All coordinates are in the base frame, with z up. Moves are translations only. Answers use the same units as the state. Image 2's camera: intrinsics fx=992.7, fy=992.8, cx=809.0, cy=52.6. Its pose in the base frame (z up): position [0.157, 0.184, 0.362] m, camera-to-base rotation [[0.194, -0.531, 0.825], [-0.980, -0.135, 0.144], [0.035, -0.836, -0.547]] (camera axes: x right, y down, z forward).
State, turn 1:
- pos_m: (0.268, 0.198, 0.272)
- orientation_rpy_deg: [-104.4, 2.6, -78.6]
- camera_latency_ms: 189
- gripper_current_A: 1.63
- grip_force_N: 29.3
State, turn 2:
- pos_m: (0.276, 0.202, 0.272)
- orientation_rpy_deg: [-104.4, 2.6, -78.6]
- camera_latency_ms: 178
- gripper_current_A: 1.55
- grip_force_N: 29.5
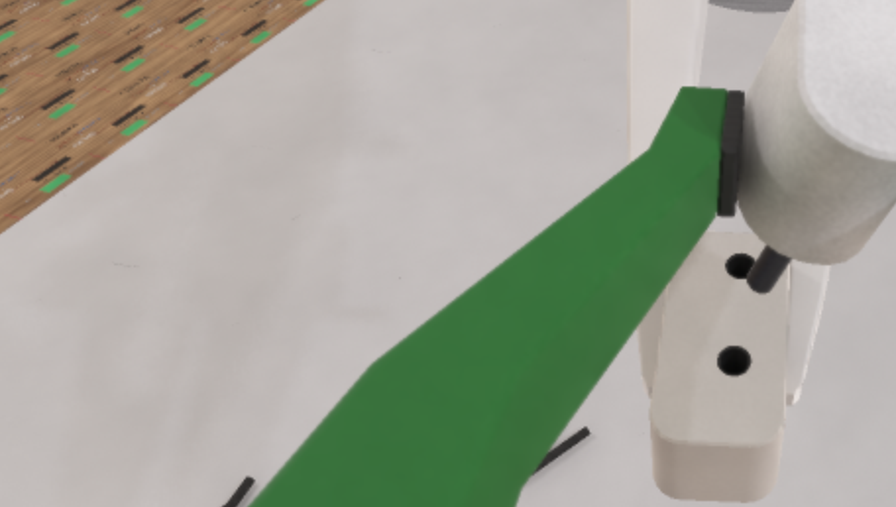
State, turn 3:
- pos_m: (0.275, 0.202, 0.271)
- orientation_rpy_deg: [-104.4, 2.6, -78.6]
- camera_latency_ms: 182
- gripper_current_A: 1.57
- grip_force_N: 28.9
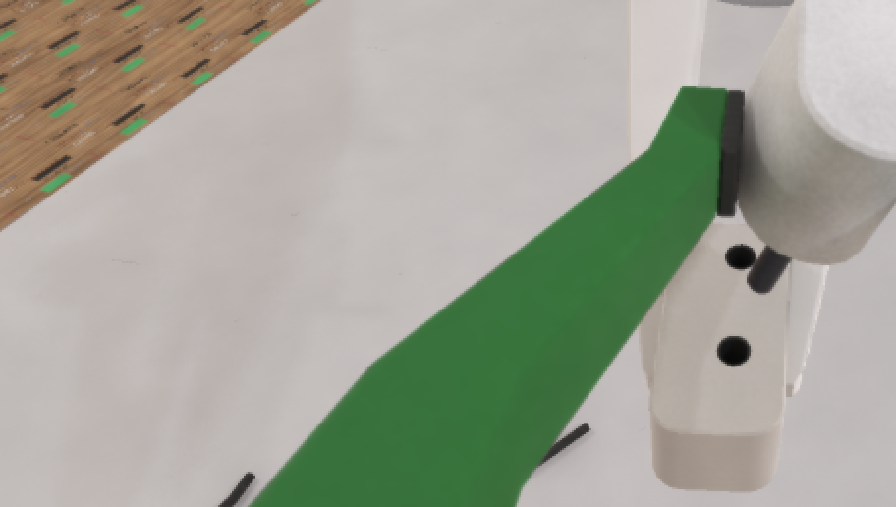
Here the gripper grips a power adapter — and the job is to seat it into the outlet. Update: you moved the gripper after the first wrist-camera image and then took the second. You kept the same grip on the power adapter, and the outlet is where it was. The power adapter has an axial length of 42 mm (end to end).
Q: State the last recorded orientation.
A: [-104.4, 2.6, -78.6]
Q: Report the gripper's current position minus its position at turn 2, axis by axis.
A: (-0.001, 0.000, -0.001)
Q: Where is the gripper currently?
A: (0.275, 0.202, 0.271)
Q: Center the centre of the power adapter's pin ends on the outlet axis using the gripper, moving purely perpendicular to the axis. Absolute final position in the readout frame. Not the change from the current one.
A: (0.275, 0.205, 0.271)
